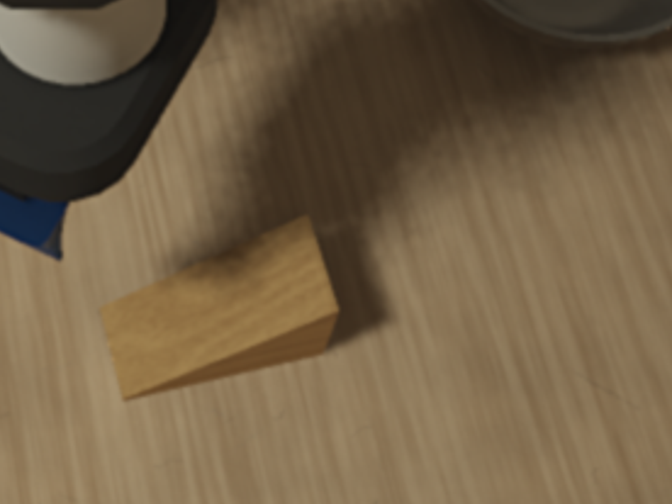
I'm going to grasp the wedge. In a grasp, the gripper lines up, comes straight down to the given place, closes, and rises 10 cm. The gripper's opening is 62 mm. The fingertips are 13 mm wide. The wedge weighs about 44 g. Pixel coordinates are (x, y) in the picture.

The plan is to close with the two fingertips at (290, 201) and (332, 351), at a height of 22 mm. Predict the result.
It's held firmly, and lifts cleanly.
